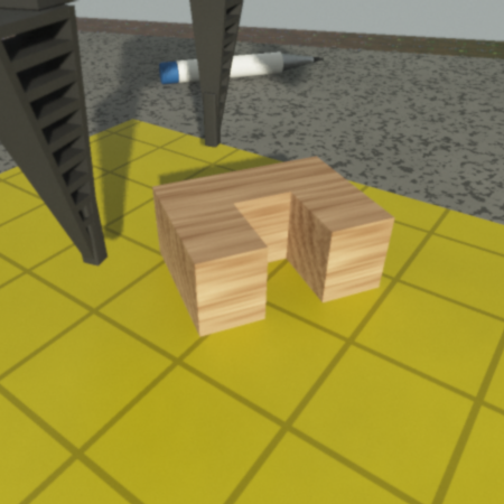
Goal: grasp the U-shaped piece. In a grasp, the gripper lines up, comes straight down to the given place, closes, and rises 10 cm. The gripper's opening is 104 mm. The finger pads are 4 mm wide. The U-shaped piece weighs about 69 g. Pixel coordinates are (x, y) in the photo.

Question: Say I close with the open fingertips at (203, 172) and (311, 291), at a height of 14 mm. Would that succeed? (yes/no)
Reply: yes
